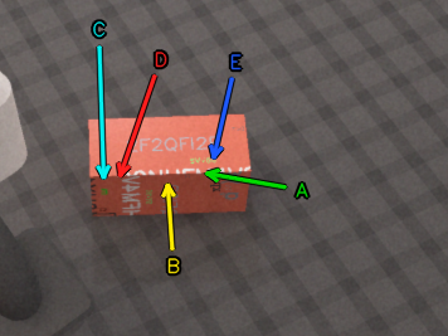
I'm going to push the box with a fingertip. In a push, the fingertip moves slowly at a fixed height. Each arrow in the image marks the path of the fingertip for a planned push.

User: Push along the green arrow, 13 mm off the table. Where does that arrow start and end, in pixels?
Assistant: From (284, 187) to (207, 173)

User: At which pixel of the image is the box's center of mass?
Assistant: (167, 165)

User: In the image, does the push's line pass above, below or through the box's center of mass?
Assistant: Through it

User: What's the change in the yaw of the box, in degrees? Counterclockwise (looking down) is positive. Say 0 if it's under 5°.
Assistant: 0
